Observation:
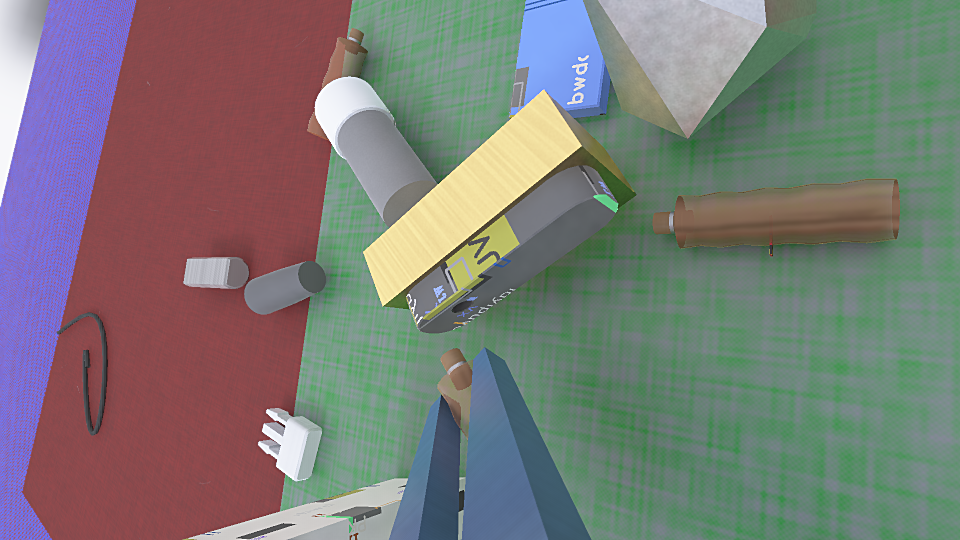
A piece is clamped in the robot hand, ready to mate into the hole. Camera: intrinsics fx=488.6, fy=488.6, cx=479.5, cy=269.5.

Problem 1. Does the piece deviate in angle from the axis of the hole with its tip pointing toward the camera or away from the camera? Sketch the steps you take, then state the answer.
If it were straight, the piece would be seen about 73° from end-on
It's seen about 68° from end-on
Its back end leans 73 - 68 = 5° toward the camera, so its tip points away from the camera
=> away

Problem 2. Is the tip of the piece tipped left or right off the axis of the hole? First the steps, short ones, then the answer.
Tip at (449, 354)
10 mm back along its center line: (466, 383)
If it were straight, that would be at (462, 386)
The difference has a component of 4.4 px right
At about 3.6 px/mm, that's 4.4 / 3.6 = 1.2 mm
Its back end leans asin(1.2 / 10) = 7° that way, so its tip points left
=> left

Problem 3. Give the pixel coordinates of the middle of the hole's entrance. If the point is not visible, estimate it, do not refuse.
(462, 306)

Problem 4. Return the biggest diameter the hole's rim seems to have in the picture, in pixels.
22

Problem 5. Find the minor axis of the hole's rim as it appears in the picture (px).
8

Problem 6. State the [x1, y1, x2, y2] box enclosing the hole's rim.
[452, 300, 472, 312]

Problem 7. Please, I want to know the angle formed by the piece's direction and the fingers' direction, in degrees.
44

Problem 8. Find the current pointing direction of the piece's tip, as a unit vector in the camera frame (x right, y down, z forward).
[-0.49, -0.73, 0.47]

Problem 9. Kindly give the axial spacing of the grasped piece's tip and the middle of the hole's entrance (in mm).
12.3

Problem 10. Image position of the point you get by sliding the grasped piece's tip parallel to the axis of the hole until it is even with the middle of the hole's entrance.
(434, 318)
